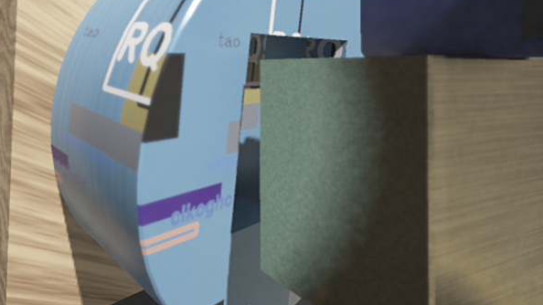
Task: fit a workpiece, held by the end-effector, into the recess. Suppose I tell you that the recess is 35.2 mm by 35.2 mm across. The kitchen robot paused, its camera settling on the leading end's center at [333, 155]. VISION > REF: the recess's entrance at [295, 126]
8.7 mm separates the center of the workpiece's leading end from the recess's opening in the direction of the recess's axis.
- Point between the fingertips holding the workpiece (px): [383, 169]
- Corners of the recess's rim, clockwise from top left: [250, 32], [347, 40], [328, 193], [230, 234]
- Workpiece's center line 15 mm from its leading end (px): [440, 181]
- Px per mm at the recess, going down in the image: 5.1
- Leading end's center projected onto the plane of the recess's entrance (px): [284, 140]
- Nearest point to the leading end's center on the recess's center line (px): [344, 139]
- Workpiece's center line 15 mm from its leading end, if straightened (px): [450, 190]
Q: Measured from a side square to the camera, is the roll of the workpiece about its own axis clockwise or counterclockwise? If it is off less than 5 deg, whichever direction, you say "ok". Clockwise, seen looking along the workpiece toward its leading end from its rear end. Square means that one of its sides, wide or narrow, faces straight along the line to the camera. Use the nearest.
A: Counterclockwise
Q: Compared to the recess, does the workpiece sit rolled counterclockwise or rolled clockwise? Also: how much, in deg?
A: 0.2 deg counterclockwise
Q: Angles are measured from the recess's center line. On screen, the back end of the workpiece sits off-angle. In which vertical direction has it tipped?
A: Up
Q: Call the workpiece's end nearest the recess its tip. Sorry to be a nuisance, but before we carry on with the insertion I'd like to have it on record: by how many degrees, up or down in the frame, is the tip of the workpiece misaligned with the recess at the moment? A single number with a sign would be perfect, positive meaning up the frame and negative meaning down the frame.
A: -3.4°
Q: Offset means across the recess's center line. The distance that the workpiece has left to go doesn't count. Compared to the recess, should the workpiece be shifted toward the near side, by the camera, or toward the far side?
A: Toward the far side, 2.9 mm.
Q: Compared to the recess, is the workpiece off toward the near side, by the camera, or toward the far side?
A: Toward the near side, 2.9 mm.
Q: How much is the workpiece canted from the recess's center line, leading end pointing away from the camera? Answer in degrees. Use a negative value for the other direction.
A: +14.5
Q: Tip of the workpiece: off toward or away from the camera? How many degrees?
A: Away, 14.5°
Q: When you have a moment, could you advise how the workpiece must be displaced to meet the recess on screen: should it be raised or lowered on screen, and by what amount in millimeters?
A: Raised, 3.3 mm
